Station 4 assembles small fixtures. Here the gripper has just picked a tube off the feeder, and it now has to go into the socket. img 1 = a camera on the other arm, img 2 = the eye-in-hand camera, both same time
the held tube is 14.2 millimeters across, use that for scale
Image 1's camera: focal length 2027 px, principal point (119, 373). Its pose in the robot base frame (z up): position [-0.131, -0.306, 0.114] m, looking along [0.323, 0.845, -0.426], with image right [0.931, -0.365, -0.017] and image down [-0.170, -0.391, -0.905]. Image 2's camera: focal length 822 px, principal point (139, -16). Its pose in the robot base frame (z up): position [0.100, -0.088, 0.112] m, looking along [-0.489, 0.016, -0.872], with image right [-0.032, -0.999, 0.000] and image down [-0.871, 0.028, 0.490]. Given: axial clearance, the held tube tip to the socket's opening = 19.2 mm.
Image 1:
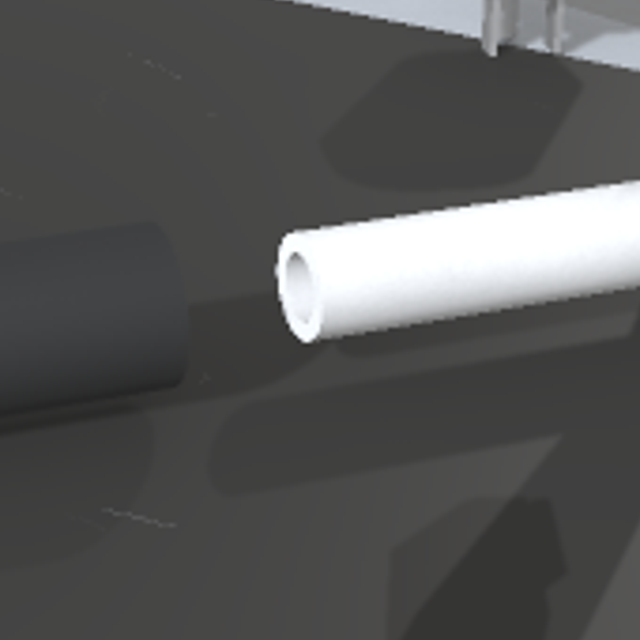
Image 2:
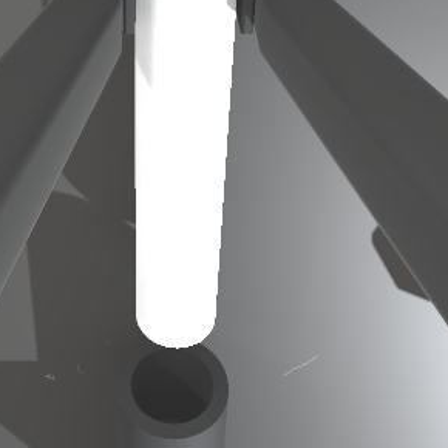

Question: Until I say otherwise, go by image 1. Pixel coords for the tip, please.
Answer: (299, 287)

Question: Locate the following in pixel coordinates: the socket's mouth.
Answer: (158, 304)

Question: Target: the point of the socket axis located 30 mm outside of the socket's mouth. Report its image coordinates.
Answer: (375, 270)

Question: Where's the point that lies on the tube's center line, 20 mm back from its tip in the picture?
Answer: (439, 265)

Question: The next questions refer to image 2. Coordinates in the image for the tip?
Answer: (175, 313)

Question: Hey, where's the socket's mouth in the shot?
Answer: (172, 384)

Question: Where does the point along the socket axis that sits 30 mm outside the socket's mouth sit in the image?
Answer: (175, 273)

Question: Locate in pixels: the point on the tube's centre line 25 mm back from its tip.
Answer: (178, 210)

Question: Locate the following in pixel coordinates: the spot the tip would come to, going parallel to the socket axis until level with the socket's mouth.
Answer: (173, 381)

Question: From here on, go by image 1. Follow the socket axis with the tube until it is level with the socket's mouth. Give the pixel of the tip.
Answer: (159, 309)

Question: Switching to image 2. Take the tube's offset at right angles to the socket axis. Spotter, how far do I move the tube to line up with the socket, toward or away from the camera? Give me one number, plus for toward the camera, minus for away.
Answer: +0.6 mm

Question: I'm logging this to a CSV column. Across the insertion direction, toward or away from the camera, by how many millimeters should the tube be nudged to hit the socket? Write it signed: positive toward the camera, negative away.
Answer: 0.6

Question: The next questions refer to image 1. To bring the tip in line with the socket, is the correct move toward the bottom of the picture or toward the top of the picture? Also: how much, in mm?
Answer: 0.6 mm up
